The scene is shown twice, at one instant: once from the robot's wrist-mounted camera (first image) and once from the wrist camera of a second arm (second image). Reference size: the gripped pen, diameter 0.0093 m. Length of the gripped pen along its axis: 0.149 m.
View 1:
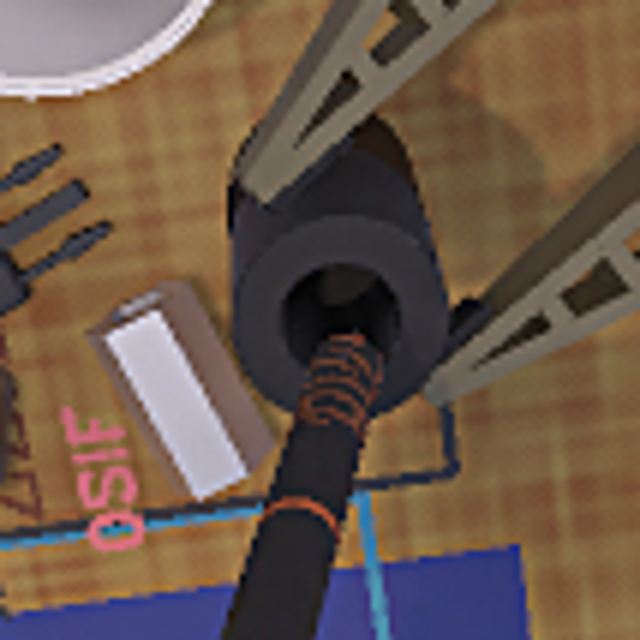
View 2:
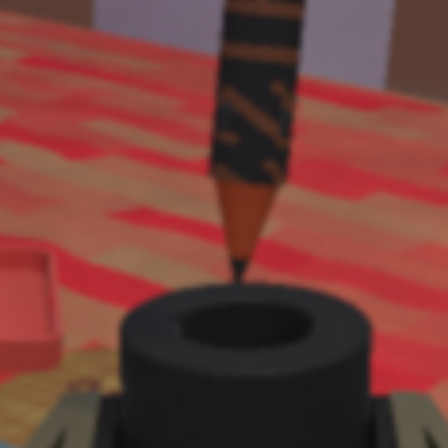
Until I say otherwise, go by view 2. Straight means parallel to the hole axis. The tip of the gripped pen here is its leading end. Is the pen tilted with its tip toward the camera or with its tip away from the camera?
It's tilted 8° with its tip toward the camera.

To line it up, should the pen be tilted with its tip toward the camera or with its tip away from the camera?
Tilt it 8° with its tip away from the camera.

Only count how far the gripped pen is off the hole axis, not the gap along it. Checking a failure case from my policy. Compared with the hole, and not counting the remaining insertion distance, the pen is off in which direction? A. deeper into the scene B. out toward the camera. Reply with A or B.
B

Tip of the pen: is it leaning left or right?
Left.

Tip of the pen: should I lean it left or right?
Right.

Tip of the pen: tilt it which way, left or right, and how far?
6° to the right

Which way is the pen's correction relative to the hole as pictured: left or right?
Right
